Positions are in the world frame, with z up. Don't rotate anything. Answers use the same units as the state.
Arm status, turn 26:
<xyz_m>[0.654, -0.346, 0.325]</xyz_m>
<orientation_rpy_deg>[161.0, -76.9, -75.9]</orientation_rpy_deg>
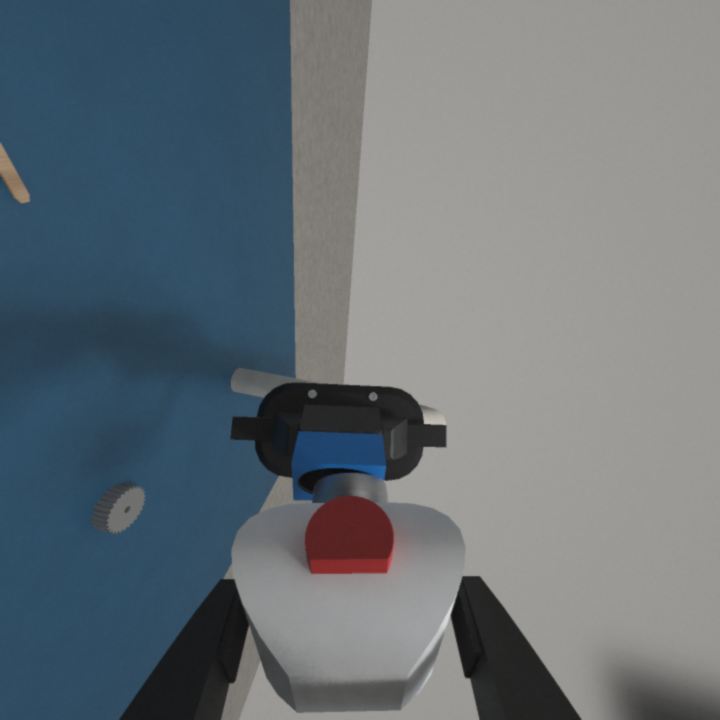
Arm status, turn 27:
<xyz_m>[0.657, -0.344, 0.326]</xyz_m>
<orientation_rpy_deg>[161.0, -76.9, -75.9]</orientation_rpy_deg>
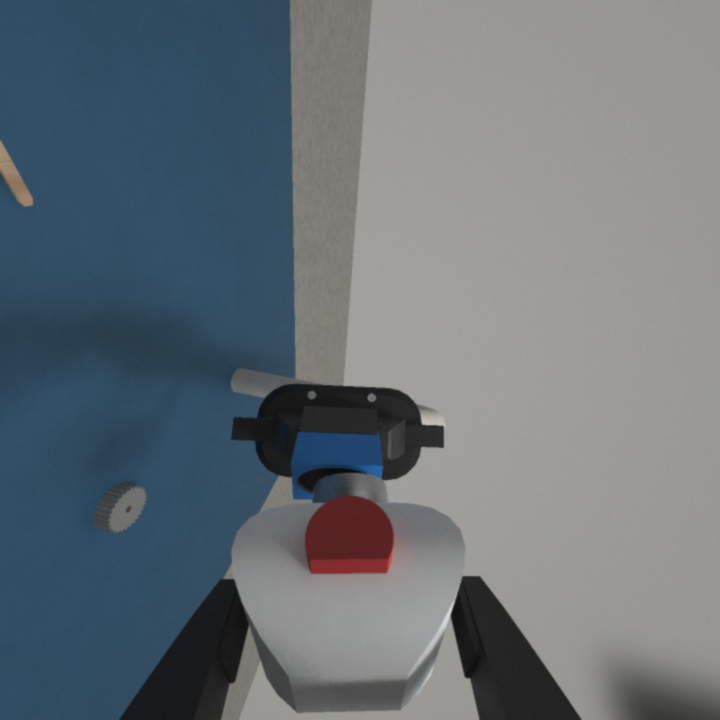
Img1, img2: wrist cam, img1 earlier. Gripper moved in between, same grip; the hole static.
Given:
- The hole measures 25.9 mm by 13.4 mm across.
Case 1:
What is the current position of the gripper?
[0.657, -0.344, 0.326]

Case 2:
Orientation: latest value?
[161.0, -76.9, -75.9]
